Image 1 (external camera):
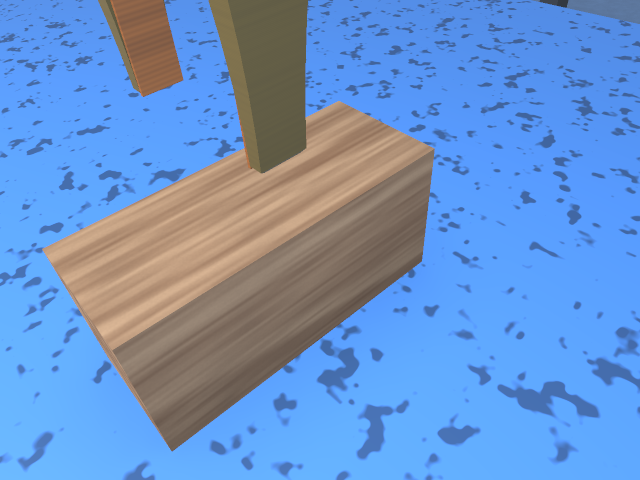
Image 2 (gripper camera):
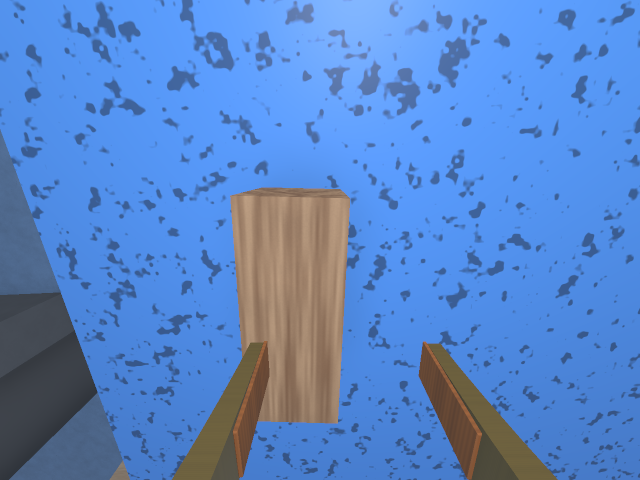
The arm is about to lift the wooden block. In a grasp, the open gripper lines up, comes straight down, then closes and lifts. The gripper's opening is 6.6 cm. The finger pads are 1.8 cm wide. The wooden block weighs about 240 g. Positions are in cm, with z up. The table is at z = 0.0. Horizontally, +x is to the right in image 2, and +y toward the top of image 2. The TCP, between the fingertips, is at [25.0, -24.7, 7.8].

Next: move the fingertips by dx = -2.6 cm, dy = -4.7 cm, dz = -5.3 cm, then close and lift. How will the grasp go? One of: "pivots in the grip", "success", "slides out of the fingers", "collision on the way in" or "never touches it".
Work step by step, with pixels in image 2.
Open fingertips: [251, 357] and [346, 357]
Their height above the table: 2.4 cm
Way in: clear.
The fingers overlap it by 3.6 cm from their tips.
Width at the pads: 5.2 cm
Once gripped, the pads press on it head-on.
Weight: about 240 g
Center of mass: [297, 296], 5.1 cm horizontally from the middle of where it's gripped
The pads can hold that.
Answer: success

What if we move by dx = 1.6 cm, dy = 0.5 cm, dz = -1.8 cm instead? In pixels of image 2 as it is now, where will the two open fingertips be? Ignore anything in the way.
[307, 322] and [439, 323]

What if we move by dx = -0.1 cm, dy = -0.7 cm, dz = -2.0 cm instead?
[275, 341] and [401, 342]

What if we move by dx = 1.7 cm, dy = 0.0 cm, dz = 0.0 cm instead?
[306, 358] and [459, 359]

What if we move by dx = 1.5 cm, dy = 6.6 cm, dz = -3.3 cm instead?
[305, 197] and [439, 197]

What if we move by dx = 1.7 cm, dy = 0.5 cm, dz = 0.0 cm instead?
[308, 348] and [462, 349]

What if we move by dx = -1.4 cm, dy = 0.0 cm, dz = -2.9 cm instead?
[254, 318] and [374, 319]

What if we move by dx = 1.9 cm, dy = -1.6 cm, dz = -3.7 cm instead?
[315, 335] and [426, 335]

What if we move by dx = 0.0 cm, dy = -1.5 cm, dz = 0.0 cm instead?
[270, 386] and [416, 387]
